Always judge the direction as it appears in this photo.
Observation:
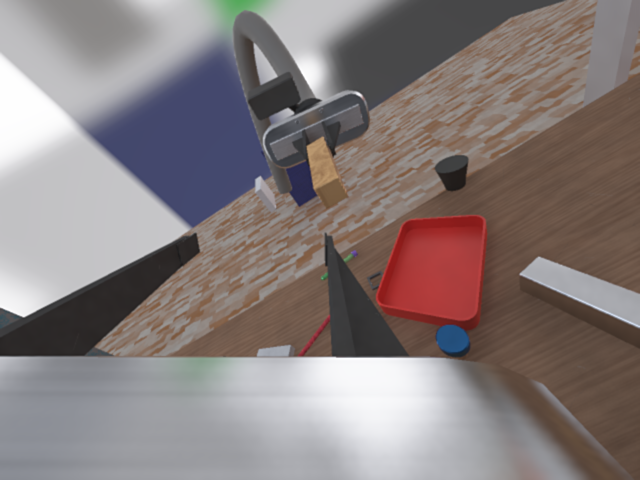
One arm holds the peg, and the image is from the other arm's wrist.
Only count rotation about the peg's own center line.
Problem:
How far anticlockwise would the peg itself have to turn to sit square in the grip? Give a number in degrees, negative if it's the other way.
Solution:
-7
